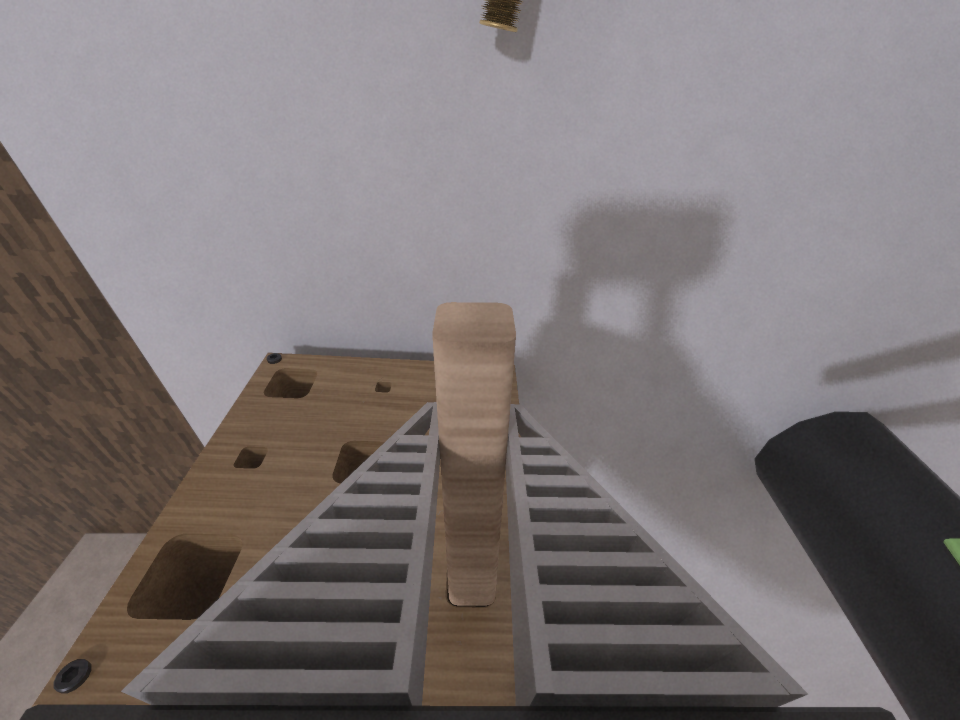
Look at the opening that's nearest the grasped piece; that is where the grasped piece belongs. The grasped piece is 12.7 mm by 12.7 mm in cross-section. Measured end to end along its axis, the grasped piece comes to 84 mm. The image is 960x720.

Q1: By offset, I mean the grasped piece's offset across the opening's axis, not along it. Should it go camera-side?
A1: No.
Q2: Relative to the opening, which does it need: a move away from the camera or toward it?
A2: away
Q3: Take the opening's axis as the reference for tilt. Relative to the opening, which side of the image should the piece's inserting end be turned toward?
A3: Left
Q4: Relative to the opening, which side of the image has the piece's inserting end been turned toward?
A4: Right
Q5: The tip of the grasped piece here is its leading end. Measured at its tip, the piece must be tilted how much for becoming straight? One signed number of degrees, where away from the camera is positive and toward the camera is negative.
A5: +3°
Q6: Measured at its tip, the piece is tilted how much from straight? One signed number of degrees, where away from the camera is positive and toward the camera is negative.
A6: -3°
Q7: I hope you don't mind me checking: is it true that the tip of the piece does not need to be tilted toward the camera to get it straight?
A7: Yes
